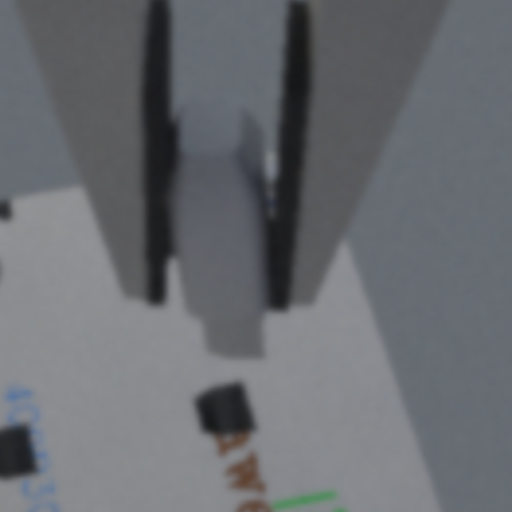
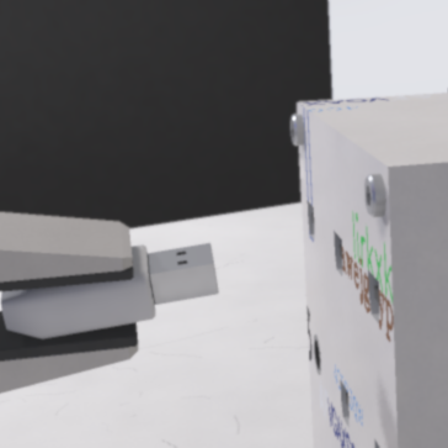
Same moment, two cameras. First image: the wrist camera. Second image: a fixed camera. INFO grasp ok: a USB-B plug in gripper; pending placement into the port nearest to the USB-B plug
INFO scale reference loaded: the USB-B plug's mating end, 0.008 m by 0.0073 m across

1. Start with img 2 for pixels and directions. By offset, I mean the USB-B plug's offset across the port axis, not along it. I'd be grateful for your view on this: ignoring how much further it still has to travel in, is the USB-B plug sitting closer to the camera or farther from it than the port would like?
closer

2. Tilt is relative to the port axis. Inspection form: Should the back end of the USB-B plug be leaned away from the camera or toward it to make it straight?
The back end should be leaned 4° toward the camera.

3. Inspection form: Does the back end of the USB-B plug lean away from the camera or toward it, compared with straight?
The back end leans 4° away from the camera.

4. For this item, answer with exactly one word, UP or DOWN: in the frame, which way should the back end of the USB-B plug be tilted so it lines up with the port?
UP

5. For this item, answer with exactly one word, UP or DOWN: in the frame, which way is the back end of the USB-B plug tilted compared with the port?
DOWN

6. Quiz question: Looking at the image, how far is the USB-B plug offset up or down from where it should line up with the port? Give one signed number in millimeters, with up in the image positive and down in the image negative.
-0.8 mm

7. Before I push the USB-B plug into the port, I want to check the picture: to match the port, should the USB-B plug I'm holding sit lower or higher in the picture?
higher

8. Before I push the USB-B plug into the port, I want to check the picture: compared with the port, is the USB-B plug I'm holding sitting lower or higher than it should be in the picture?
lower
